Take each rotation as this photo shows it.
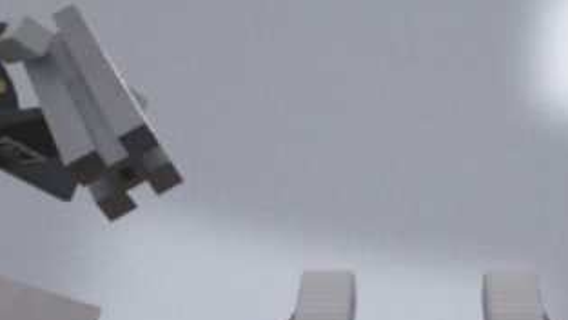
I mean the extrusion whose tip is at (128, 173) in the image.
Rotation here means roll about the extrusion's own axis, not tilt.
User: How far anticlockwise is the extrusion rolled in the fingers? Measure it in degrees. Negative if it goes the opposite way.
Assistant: -21
